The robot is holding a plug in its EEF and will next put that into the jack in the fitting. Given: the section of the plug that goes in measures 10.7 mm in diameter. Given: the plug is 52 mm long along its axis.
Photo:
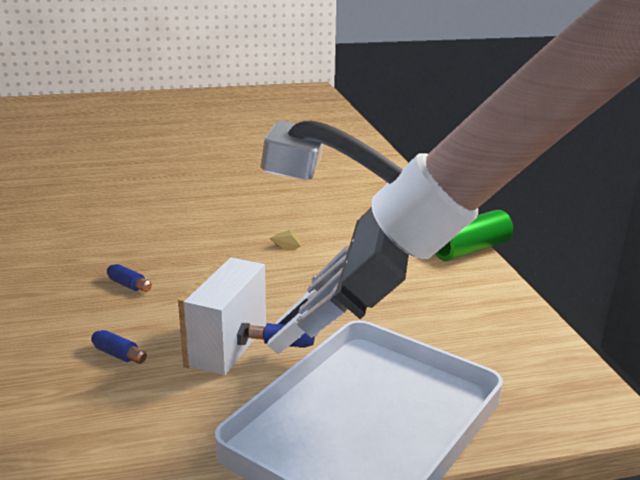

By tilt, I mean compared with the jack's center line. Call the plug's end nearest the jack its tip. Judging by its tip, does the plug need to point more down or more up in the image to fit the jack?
up

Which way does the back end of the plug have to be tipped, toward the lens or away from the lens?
Toward the lens

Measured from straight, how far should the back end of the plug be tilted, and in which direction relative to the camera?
9°, toward the camera

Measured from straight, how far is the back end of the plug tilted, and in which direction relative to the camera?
9°, away from the camera

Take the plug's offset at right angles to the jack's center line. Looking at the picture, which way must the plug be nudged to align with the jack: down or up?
Down

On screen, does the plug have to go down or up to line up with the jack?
Down

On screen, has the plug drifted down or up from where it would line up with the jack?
Up
